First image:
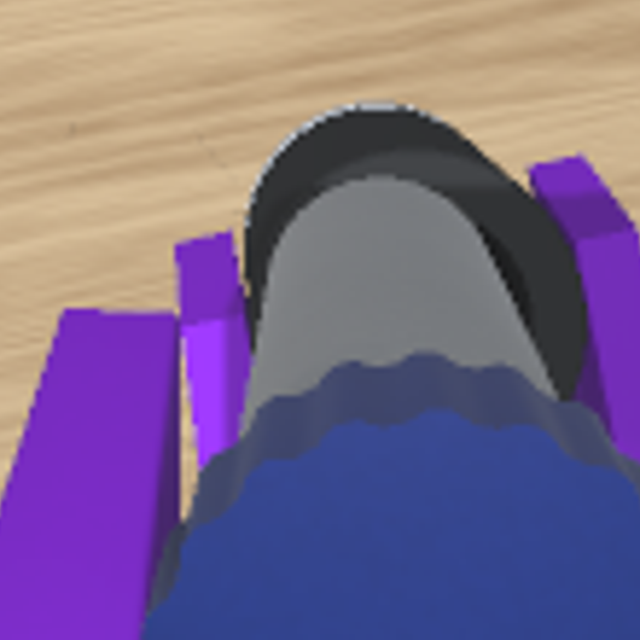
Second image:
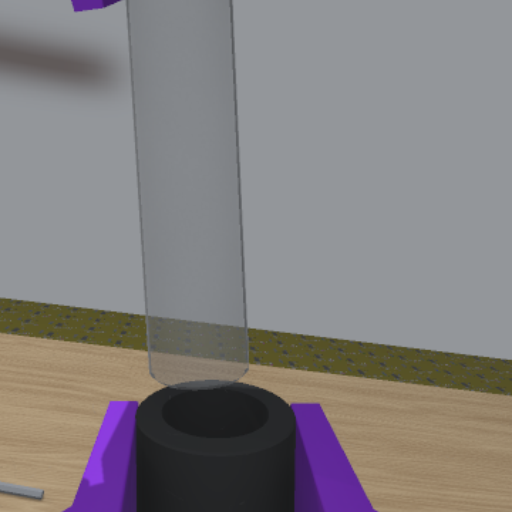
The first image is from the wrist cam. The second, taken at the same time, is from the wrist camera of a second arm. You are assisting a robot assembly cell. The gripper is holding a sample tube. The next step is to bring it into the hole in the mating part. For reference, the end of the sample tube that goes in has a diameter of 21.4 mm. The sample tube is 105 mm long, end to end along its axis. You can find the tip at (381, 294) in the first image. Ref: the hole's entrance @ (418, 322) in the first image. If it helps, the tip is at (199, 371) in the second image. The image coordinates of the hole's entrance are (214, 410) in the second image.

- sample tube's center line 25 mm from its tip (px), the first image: (388, 349)
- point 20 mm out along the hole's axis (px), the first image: (439, 367)
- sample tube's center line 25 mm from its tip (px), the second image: (192, 256)
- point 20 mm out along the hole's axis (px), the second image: (215, 315)
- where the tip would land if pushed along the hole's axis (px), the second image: (199, 401)
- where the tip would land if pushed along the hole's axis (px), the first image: (376, 281)
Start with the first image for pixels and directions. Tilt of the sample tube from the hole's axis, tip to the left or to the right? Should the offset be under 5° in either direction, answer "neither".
neither
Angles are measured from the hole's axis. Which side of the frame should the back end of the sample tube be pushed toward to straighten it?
Right
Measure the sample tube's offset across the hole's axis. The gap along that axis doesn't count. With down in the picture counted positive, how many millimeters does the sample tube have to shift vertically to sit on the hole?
3.8 mm
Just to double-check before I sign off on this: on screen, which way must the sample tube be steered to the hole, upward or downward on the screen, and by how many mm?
Downward, 3.8 mm
